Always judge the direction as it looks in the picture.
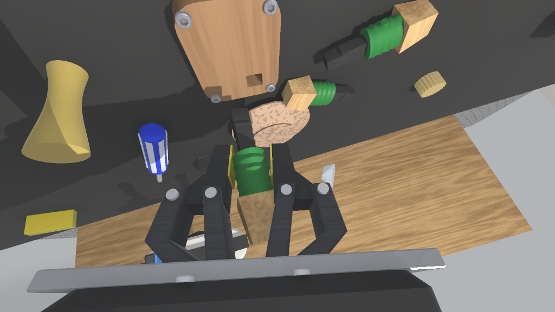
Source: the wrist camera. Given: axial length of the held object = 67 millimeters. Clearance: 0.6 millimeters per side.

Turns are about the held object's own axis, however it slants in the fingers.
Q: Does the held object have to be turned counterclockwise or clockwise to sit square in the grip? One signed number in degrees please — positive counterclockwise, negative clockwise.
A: 10
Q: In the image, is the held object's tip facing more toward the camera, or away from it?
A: Away
